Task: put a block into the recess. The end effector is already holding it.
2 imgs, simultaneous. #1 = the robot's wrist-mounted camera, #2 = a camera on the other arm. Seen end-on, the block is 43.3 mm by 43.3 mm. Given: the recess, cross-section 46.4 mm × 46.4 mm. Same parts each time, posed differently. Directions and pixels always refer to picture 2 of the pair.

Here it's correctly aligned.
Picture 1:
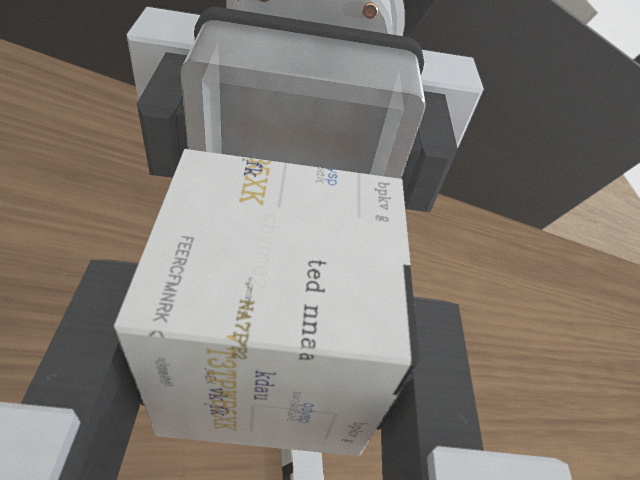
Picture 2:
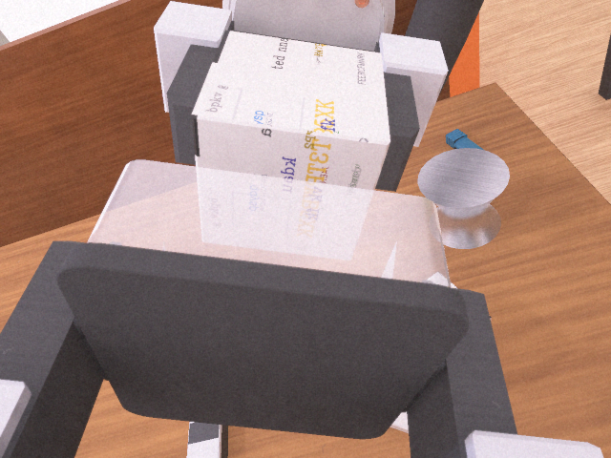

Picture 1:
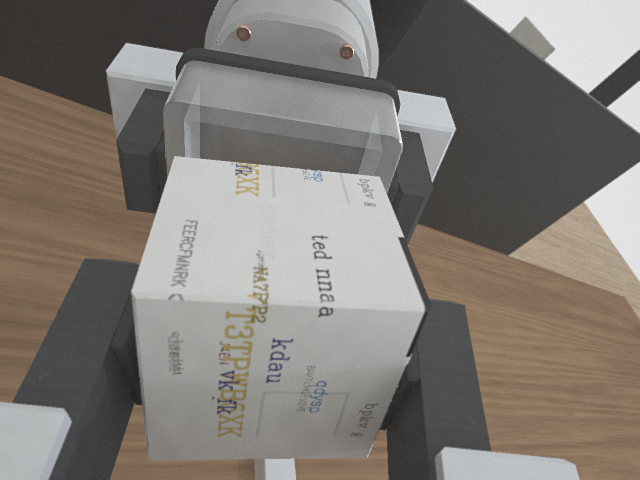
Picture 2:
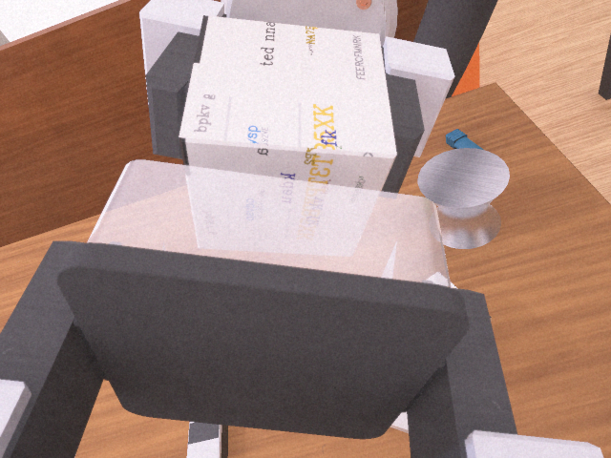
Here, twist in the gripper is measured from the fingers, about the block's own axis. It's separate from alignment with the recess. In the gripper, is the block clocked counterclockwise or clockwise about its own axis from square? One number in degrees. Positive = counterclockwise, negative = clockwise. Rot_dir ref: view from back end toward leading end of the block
-1
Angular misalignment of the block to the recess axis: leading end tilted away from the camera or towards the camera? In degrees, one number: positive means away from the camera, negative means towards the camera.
9
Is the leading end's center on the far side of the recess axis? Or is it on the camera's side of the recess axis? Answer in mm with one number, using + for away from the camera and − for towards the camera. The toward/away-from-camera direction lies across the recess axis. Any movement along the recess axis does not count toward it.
-2.7
